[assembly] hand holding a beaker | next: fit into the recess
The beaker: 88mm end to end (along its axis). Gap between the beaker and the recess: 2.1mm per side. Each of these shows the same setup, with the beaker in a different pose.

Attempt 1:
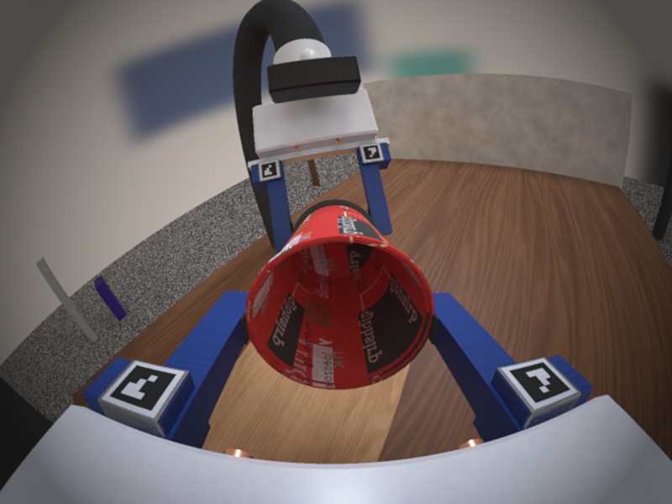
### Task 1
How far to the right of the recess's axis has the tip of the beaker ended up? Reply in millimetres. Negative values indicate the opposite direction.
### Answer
0.0
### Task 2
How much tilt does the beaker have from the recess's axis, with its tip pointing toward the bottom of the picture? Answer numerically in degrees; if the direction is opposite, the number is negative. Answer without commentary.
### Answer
-20
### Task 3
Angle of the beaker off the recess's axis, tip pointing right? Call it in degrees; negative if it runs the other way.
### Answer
0
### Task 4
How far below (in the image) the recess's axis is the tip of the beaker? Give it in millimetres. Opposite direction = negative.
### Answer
-0.1
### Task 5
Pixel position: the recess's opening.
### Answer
(335,243)

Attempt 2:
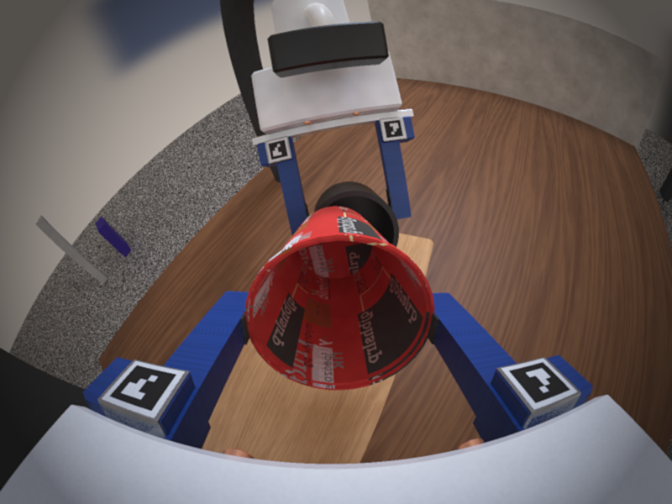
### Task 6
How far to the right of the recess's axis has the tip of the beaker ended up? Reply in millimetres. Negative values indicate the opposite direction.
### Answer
-13.4
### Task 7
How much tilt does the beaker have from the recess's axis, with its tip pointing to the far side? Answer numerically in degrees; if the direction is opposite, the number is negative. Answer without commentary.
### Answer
0
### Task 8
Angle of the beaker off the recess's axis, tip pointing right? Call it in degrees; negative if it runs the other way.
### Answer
0
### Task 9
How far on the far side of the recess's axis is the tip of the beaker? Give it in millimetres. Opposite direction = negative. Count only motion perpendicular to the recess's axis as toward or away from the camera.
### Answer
1.0
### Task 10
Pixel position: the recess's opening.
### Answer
(354,236)

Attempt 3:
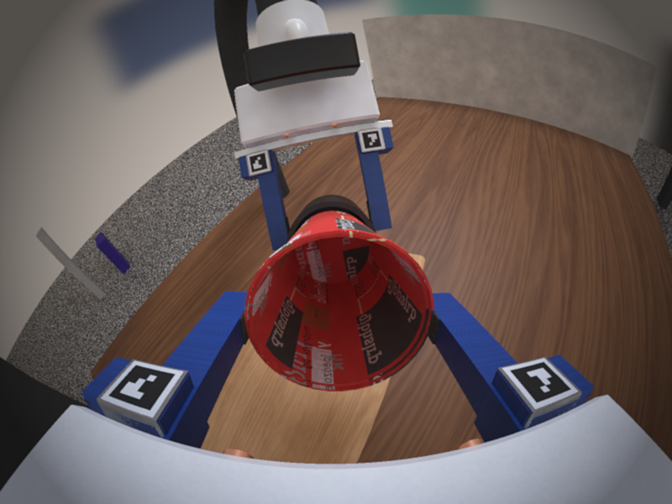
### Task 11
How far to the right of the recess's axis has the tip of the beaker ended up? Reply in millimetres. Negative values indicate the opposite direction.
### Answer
0.2
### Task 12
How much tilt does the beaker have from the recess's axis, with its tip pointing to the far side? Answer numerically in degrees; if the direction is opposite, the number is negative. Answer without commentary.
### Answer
-2
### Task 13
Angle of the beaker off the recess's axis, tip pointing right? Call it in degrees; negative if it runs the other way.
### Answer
-1
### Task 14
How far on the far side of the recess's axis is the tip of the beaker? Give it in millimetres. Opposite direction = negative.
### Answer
0.1
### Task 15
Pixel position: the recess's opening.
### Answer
(332,247)

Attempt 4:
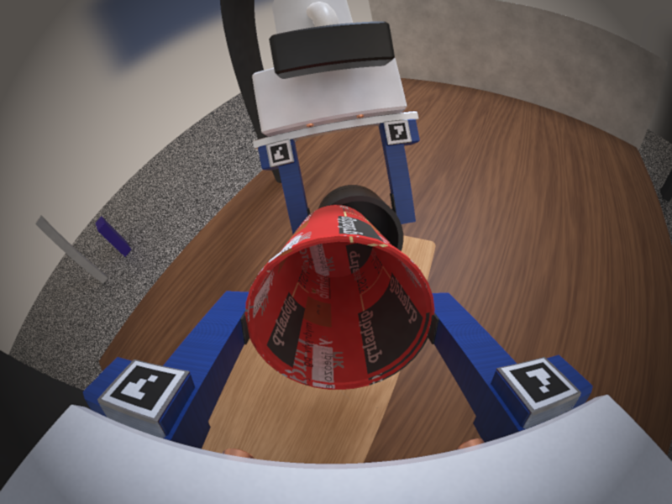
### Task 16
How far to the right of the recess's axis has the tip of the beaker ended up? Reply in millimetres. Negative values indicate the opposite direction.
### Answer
-14.7
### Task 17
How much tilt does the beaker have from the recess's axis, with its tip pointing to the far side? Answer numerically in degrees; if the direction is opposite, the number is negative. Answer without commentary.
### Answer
0
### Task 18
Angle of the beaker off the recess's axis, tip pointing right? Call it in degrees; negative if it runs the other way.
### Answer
0
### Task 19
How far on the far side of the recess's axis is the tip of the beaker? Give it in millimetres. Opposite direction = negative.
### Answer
-2.7
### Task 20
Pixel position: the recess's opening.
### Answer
(358,241)
